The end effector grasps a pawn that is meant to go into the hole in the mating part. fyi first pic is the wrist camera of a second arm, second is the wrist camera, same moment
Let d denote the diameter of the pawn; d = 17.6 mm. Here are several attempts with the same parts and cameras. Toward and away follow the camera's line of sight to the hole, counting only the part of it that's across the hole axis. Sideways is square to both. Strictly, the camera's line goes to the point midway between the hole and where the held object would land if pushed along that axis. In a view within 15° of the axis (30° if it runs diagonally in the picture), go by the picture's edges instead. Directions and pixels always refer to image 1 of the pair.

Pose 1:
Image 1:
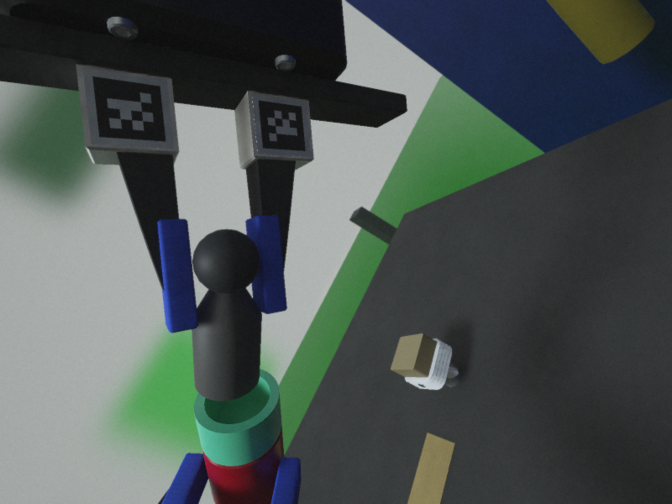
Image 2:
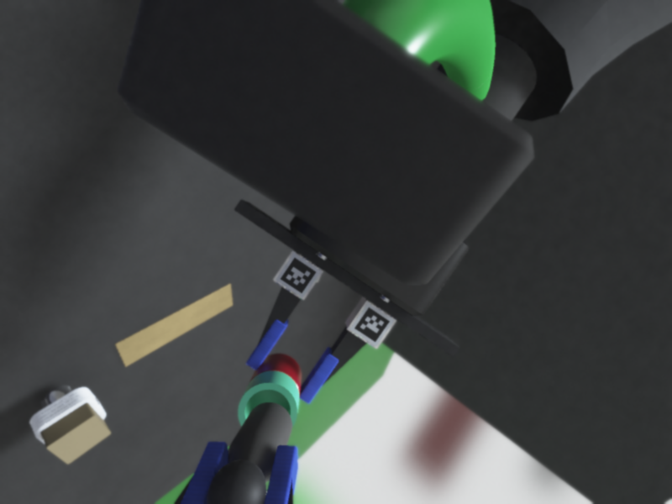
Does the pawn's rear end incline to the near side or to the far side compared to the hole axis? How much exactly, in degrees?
0°

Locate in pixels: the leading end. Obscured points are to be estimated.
[227, 378]

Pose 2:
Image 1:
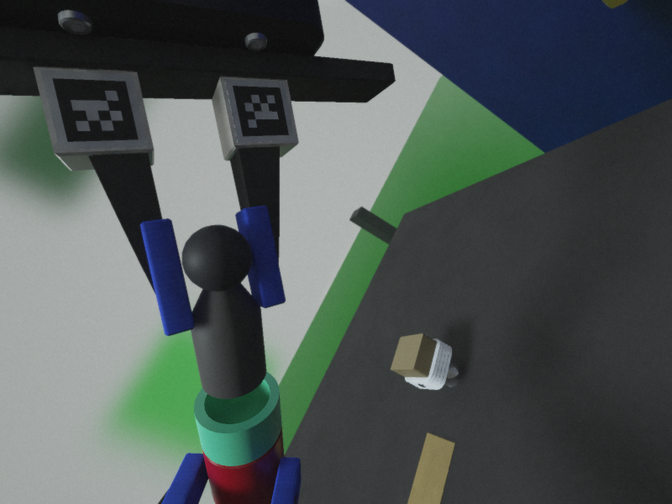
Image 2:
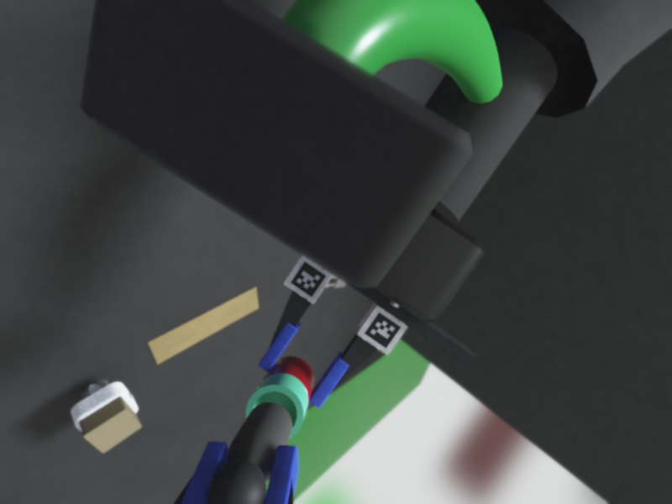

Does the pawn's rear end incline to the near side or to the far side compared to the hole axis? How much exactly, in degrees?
0°

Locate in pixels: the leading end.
[234, 375]

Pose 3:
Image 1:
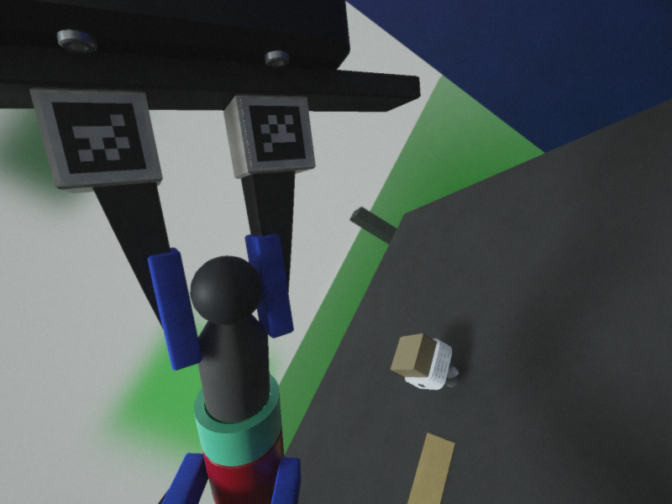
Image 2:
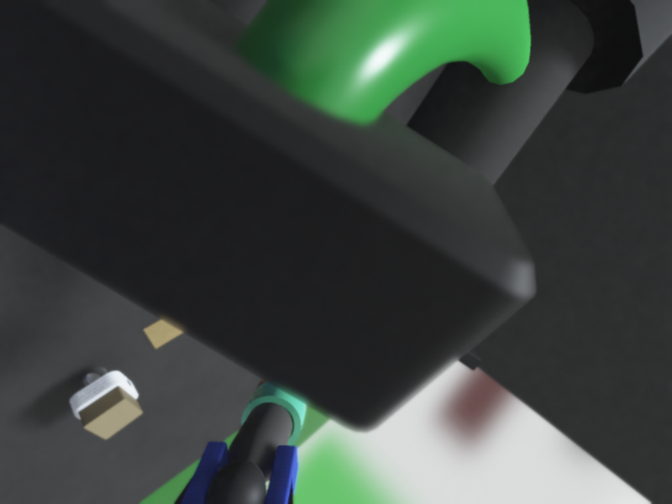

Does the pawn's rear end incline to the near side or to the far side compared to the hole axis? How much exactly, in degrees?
Near side, 7°

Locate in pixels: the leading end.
[238, 394]

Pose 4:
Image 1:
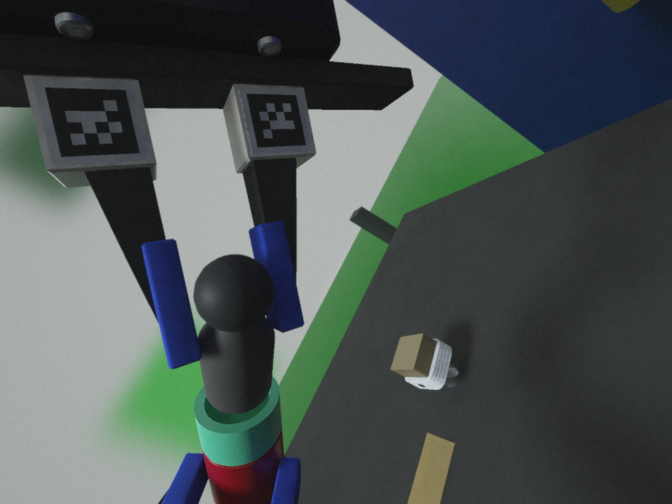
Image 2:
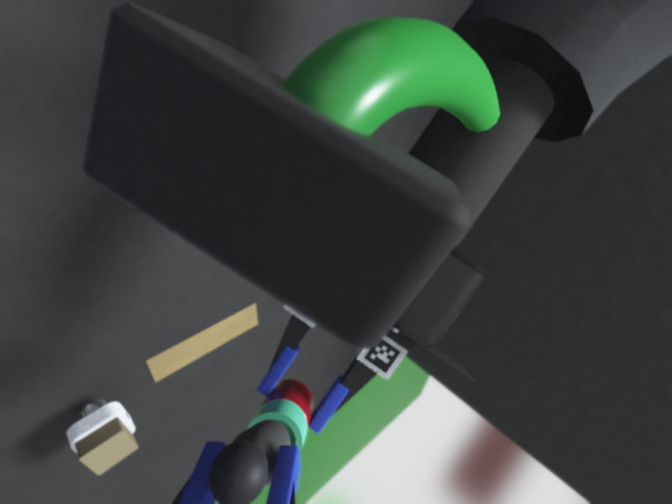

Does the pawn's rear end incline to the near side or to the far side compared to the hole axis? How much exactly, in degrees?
Near side, 18°

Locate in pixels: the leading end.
[239, 382]

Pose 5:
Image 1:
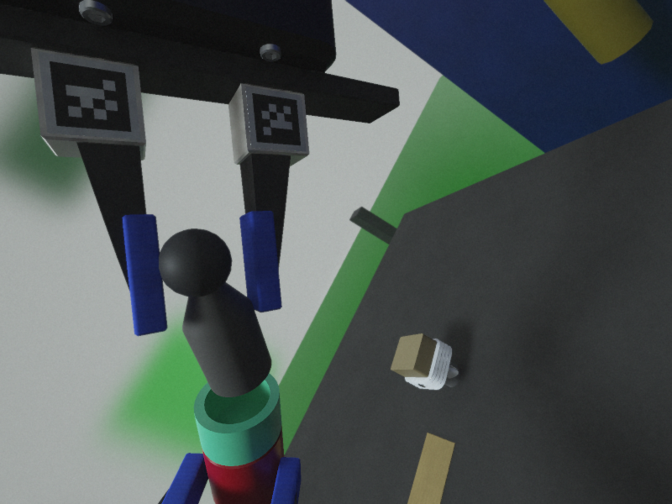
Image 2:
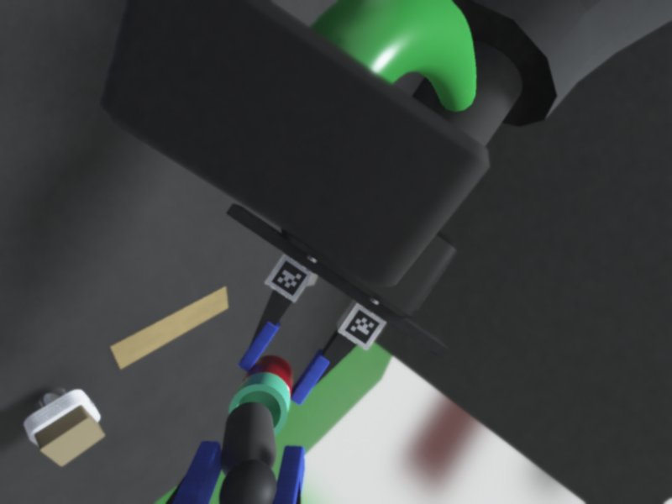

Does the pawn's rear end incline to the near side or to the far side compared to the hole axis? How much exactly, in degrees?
Near side, 2°

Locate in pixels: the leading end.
[241, 371]

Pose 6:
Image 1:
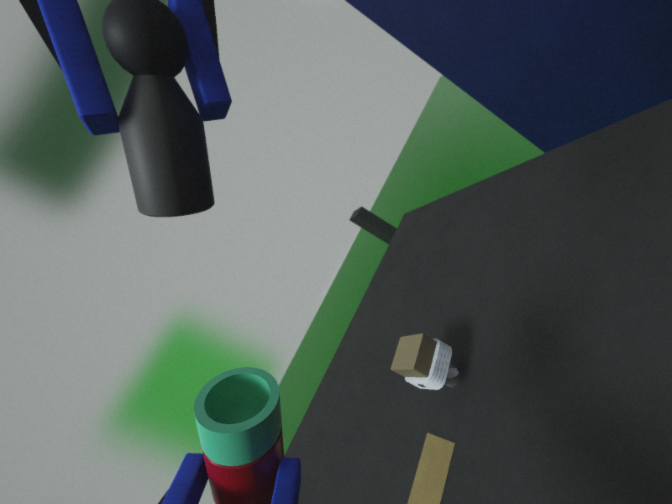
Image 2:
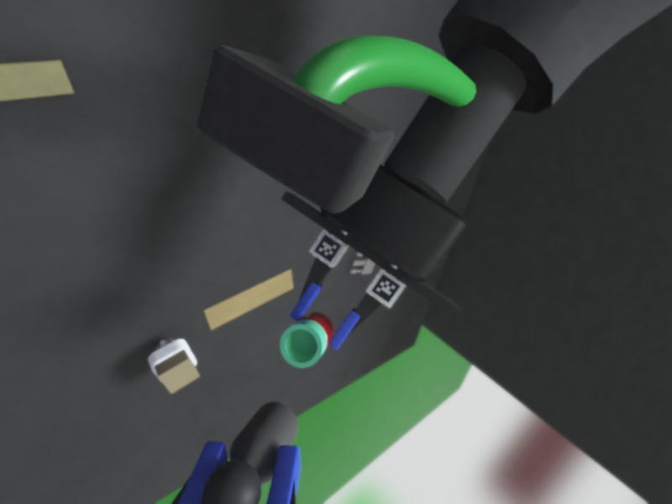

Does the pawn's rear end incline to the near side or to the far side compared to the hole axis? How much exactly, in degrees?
Far side, 1°

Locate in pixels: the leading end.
[178, 207]
